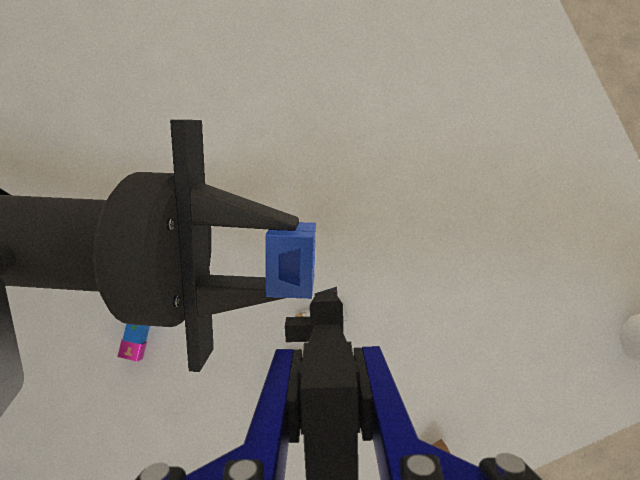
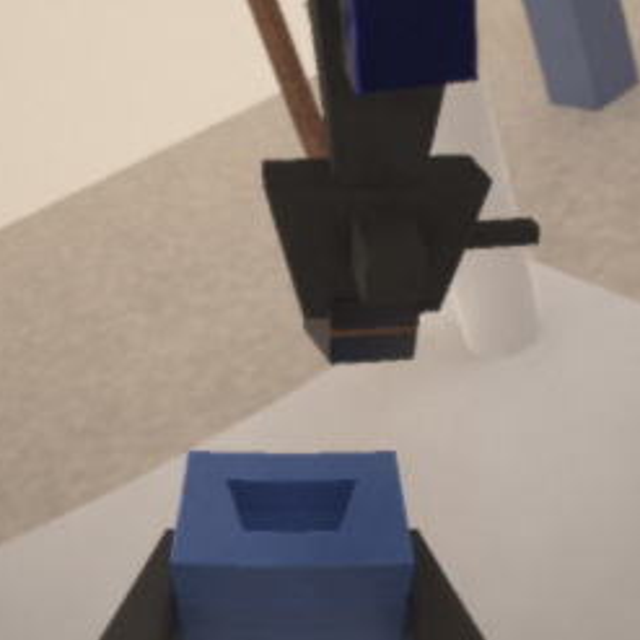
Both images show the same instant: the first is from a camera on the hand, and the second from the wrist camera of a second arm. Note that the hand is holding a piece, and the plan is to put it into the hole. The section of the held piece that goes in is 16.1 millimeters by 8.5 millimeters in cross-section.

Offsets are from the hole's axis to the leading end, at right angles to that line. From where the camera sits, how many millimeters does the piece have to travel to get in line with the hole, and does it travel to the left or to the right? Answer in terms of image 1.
17.2 mm, to the left
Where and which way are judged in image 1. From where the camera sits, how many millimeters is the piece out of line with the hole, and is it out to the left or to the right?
17.2 mm, to the right
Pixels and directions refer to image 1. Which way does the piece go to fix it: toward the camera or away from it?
Toward the camera, 7.7 mm.
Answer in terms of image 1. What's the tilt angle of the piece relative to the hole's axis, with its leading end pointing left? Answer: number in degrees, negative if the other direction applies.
2
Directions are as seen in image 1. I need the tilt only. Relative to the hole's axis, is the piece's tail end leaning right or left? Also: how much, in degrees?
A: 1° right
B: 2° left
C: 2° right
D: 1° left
C
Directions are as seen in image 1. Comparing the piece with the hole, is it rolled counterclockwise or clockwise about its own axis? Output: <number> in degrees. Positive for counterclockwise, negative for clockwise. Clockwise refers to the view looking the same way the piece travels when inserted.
4
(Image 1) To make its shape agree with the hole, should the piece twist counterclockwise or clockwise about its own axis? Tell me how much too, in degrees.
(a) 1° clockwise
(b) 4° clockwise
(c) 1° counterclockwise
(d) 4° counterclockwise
b
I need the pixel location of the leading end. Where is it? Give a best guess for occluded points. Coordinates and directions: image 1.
x=326, y=305
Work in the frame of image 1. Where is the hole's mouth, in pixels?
x=289, y=267
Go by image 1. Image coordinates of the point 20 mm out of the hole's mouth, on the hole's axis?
x=283, y=287
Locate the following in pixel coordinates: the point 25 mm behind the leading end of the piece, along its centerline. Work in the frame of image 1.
x=327, y=339
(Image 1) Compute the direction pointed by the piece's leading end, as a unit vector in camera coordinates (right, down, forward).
[0.00, -0.29, 0.96]
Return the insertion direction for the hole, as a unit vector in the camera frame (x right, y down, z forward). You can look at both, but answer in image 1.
[0.03, -0.29, 0.96]
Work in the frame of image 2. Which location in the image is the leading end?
x=366, y=345
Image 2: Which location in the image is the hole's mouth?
x=292, y=503
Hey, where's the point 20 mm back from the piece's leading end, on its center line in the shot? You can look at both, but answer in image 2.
x=373, y=206
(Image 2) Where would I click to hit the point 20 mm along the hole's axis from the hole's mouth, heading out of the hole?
x=292, y=381
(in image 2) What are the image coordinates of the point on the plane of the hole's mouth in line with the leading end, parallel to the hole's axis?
x=361, y=420
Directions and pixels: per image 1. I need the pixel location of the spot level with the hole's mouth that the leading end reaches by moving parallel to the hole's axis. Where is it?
x=326, y=291
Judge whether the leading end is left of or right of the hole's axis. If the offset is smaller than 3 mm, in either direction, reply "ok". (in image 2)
right
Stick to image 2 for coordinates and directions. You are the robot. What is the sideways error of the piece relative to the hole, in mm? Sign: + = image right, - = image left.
+8.7 mm
